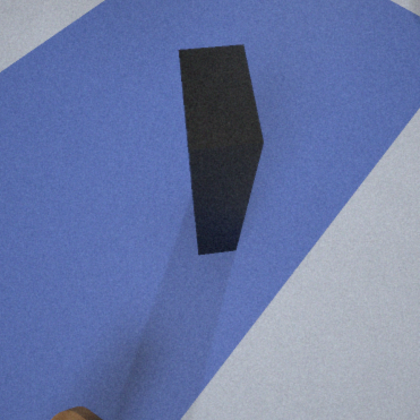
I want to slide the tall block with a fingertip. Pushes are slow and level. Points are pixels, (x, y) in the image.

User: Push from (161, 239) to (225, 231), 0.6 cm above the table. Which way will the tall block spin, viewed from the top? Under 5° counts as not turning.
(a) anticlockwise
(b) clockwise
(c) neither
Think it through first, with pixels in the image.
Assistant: In the image, it goes mostly right.
The center of mass is at (215, 177). Projected to the push's height, it's at (213, 217).
The push's line passes below the center of mass.
Pushing right, below the center of mass, turns it counterclockwise.
Answer: a
